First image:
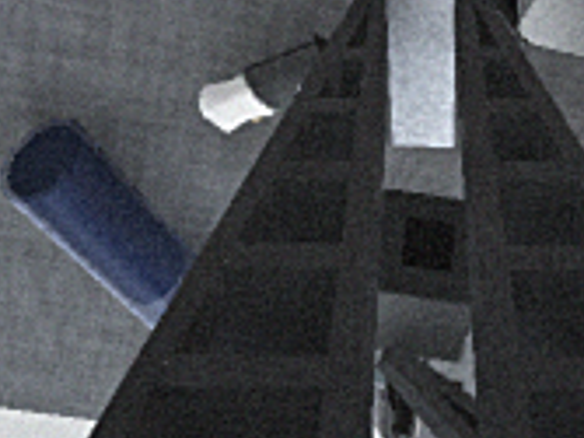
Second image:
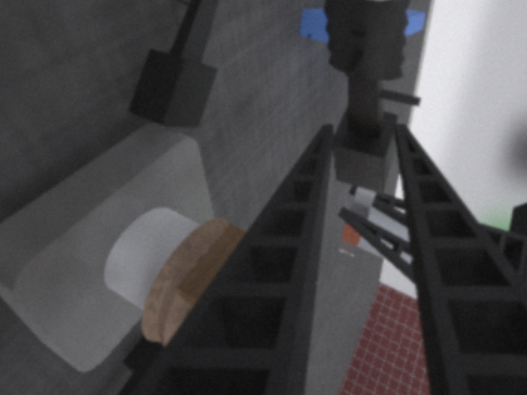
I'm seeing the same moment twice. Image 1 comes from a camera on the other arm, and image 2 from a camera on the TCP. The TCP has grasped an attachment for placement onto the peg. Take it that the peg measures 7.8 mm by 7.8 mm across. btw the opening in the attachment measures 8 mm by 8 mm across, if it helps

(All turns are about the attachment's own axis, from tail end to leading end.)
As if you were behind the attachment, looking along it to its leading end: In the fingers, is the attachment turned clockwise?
yes
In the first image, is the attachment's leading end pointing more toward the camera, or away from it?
toward
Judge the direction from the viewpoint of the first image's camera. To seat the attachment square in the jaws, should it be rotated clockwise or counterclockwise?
clockwise
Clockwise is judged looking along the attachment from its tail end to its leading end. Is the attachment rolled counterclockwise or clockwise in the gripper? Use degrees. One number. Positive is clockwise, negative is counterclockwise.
18
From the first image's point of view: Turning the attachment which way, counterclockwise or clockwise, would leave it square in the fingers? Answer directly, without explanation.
clockwise
